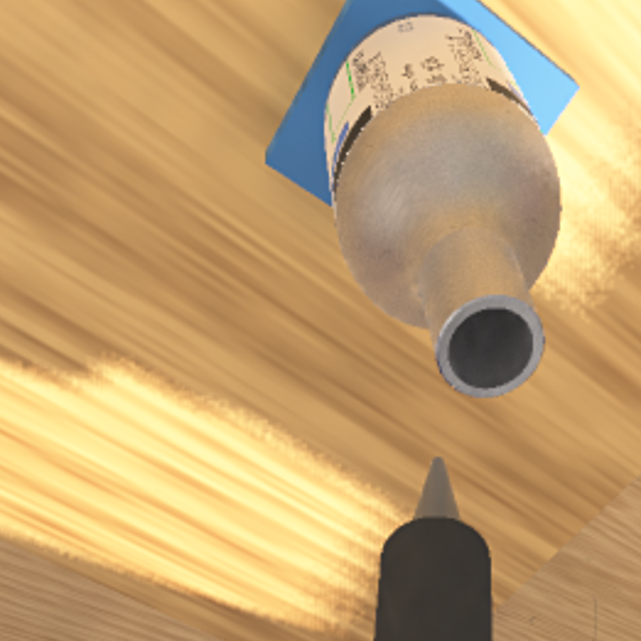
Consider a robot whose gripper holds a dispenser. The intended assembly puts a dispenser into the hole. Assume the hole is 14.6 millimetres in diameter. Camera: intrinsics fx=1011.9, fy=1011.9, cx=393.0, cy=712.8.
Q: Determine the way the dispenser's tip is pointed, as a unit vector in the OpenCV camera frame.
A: [0.05, -0.75, 0.66]
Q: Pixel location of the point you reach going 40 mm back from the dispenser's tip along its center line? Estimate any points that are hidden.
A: (433, 619)
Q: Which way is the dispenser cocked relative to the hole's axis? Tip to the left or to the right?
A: right
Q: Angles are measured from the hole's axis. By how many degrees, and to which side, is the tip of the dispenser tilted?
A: 8° to the right
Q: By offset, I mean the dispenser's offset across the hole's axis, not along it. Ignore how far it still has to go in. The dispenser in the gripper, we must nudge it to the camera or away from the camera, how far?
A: To the camera, 14.2 mm.
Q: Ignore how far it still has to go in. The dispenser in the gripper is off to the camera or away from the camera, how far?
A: Away from the camera, 14.2 mm.
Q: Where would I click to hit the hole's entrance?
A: (490, 349)
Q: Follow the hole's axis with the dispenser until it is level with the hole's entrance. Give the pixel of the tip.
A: (433, 441)
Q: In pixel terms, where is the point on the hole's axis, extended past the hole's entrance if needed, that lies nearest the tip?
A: (496, 369)
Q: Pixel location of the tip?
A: (438, 462)
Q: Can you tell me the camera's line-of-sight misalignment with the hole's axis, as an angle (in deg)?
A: 30°
